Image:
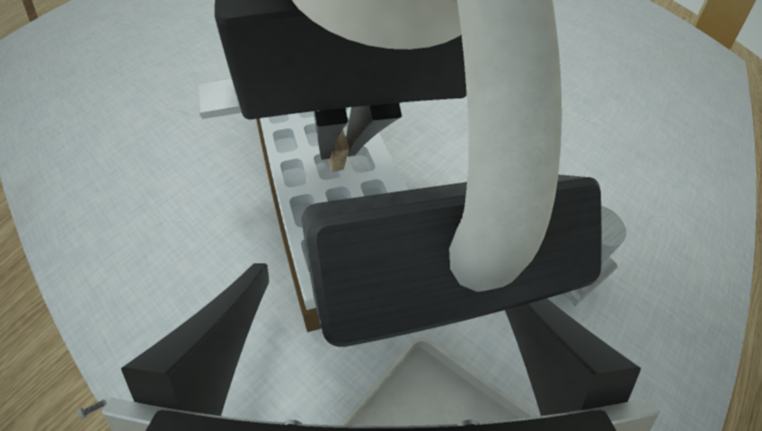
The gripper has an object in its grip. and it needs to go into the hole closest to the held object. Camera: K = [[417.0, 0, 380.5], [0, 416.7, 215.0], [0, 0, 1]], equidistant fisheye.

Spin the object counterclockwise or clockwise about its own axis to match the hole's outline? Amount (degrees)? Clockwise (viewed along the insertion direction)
Clockwise, 3°

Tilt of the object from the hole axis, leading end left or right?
Left

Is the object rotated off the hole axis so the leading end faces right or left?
Left

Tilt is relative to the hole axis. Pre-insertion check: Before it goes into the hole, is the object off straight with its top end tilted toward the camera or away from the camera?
Its top end is tilted 18° toward the camera.

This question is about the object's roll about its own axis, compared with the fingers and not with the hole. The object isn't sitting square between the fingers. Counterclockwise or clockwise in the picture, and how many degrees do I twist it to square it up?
Clockwise, 7°
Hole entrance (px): (327, 165)
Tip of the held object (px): (333, 158)
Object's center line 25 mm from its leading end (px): (338, 139)
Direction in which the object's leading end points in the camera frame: [-0.20, 0.33, 0.92]
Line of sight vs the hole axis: 44°
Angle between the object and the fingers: 8°
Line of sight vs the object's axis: 27°

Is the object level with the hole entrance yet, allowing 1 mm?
No
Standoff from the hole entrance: 7 mm
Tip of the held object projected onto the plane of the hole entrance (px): (334, 166)
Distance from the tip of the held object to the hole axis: 4 mm
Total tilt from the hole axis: 19°
